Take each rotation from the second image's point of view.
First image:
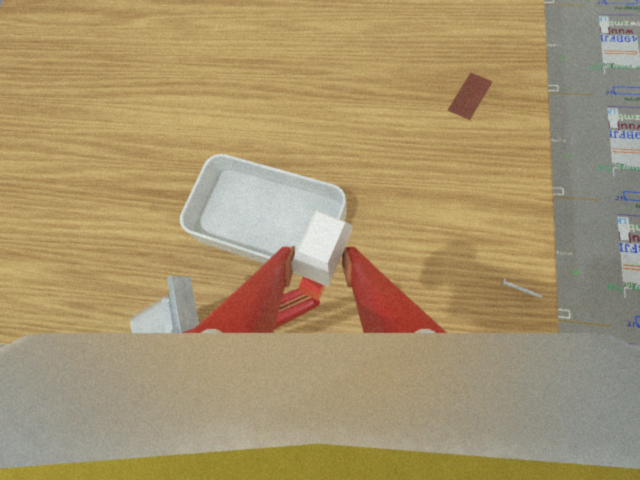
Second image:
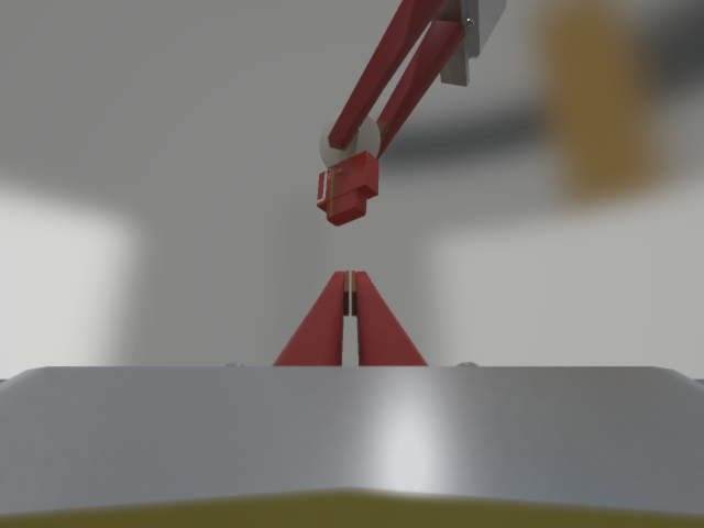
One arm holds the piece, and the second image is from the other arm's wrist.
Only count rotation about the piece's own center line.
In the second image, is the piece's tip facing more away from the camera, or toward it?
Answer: toward
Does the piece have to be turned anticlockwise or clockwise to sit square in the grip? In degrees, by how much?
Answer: clockwise, 23°
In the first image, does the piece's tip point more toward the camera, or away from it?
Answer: away
